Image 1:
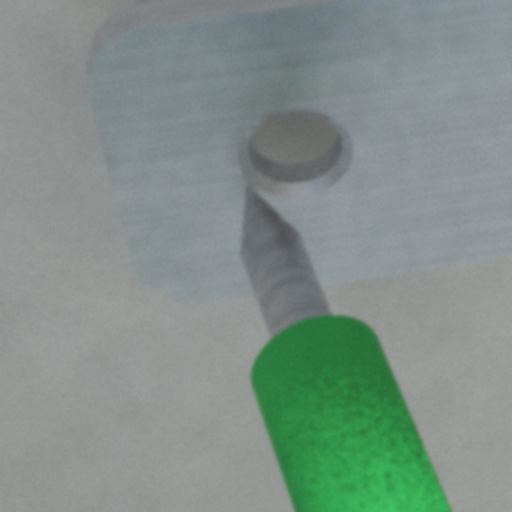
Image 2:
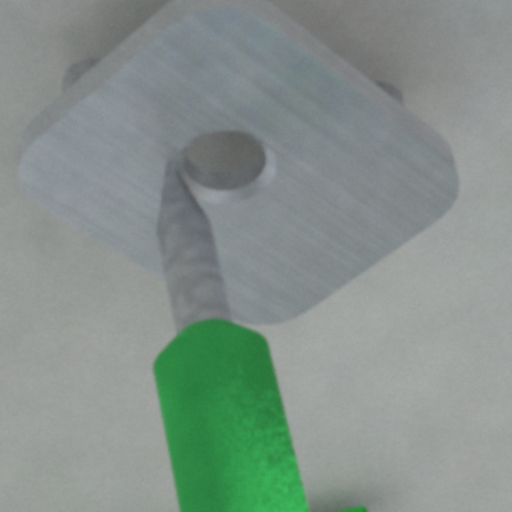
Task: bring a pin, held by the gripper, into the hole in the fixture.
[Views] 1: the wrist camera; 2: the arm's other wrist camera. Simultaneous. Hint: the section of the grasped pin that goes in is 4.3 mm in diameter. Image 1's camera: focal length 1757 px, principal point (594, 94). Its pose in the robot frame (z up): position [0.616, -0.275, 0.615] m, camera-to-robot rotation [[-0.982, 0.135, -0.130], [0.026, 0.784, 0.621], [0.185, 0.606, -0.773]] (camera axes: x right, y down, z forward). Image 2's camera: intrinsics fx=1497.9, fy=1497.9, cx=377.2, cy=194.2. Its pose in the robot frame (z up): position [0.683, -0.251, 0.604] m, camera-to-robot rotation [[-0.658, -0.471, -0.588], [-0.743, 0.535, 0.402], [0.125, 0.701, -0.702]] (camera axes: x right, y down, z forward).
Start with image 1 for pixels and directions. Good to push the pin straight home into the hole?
No. Swing the pin's rear end 12 degrees left, pivoting on its tip. Shift the pin 0.0034 m right and 0.0029 m towards the camera. Then slide it straight in.
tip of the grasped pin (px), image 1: (249, 190)
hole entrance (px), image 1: (295, 154)
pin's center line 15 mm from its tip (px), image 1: (304, 332)
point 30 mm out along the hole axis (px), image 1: (324, 484)
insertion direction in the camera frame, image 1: [-0.19, -0.61, 0.77]
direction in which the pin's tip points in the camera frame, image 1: [-0.38, -0.58, 0.72]
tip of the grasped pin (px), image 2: (169, 164)
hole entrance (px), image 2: (225, 167)
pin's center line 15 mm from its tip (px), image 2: (204, 323)
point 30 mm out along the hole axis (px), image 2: (250, 481)
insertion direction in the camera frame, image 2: [-0.13, -0.70, 0.70]
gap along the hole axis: 0.0002 m
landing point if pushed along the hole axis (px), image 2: (169, 162)
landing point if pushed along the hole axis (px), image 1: (249, 188)

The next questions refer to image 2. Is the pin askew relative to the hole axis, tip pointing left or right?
left

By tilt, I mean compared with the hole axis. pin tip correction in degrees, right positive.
7
